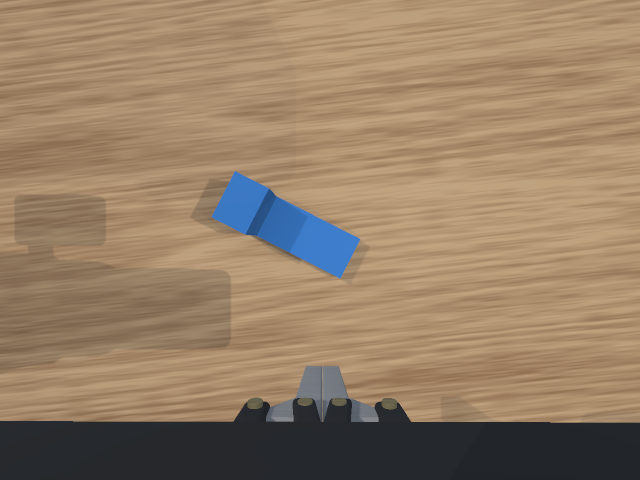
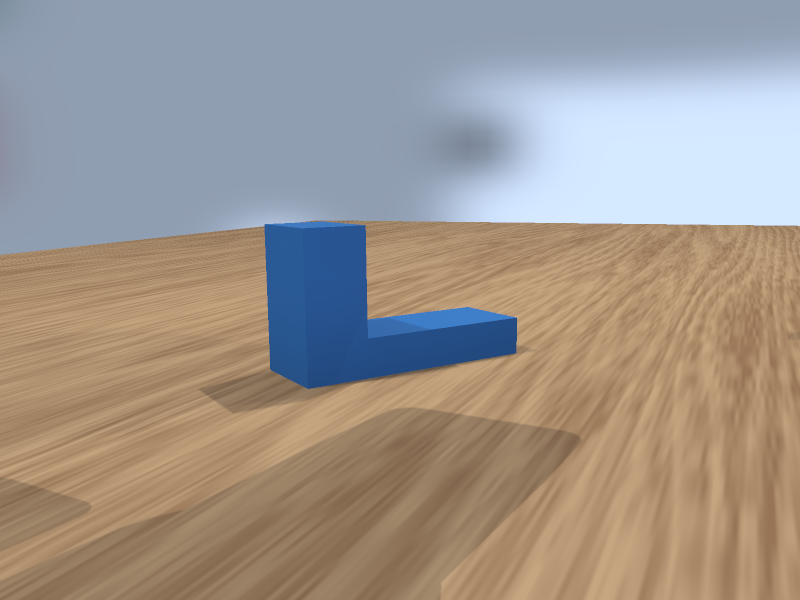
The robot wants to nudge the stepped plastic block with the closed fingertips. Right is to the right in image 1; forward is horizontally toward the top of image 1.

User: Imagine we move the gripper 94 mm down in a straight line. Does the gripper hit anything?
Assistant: No
